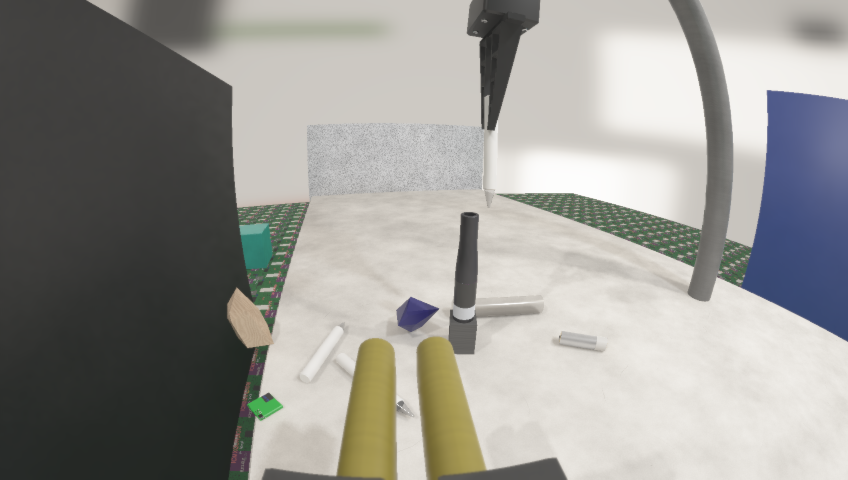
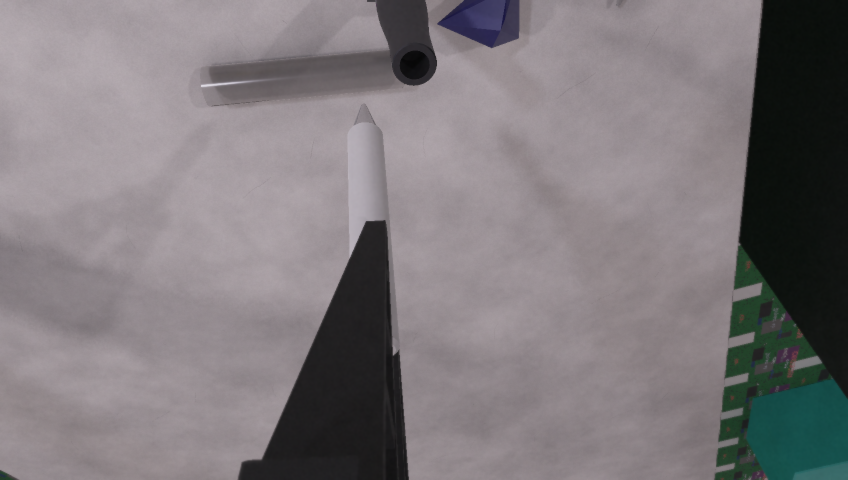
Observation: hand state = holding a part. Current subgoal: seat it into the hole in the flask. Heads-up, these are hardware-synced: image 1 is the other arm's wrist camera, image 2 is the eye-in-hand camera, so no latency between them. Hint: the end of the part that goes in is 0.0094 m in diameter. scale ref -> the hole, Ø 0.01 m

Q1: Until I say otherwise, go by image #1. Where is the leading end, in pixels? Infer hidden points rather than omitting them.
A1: (488, 207)
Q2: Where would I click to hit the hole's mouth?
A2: (469, 214)
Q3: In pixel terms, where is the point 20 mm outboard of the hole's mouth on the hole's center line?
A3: (471, 189)
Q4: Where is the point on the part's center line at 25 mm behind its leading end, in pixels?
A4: (489, 178)
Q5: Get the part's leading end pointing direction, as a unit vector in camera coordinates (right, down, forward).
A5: [-0.02, 0.98, 0.19]
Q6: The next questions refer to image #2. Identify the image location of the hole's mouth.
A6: (414, 65)
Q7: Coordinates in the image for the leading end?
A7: (363, 105)
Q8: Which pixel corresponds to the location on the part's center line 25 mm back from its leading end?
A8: (366, 154)
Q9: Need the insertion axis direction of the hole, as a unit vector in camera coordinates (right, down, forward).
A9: [-0.11, -0.64, 0.76]
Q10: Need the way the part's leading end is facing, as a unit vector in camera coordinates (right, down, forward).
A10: [-0.10, -0.75, 0.66]
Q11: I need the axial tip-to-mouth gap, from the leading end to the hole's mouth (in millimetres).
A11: 2
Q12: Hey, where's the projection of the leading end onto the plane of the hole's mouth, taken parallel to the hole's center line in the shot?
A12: (363, 103)
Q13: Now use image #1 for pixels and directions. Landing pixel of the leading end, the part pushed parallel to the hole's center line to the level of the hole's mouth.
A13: (488, 210)
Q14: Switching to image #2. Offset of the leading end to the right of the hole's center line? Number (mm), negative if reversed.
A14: -19
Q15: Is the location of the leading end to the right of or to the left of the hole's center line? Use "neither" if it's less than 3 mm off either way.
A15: Left
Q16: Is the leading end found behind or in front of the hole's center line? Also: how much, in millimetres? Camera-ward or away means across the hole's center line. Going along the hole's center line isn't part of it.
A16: 11 mm behind
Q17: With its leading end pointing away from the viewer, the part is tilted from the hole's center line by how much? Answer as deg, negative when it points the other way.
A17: -9
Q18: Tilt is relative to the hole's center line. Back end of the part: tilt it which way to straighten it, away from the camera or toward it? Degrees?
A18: Toward the camera, 9°
